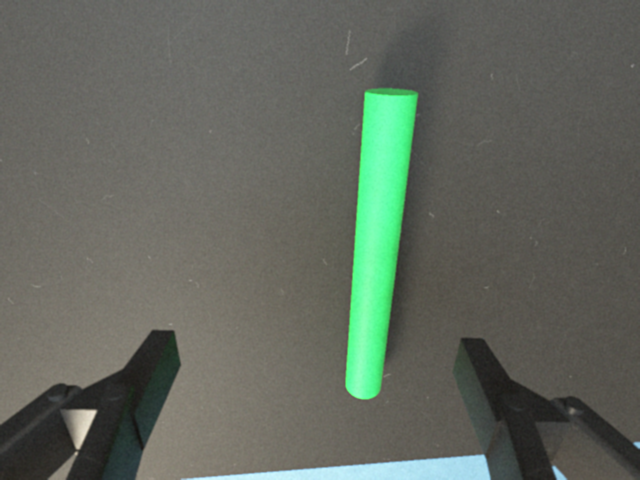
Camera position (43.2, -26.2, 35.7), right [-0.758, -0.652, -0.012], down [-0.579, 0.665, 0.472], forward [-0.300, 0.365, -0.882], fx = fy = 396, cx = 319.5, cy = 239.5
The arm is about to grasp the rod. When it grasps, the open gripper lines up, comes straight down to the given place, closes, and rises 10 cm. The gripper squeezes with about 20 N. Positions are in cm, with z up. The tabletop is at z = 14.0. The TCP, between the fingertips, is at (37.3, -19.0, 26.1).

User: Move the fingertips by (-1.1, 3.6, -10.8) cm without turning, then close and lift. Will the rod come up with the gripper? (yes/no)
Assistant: no

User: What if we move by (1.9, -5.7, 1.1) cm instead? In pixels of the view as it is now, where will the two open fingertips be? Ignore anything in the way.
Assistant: (220, 204) and (608, 214)

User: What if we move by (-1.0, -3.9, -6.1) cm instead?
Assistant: (290, 208) and (500, 213)
